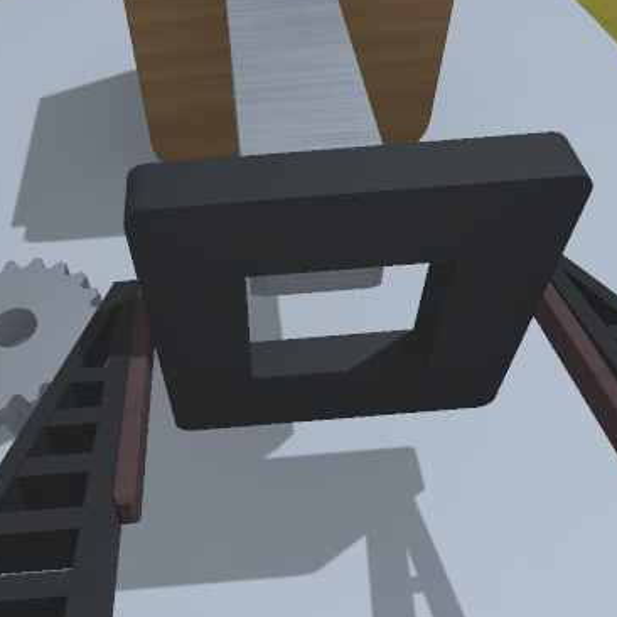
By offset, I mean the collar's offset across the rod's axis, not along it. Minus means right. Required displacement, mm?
1 mm
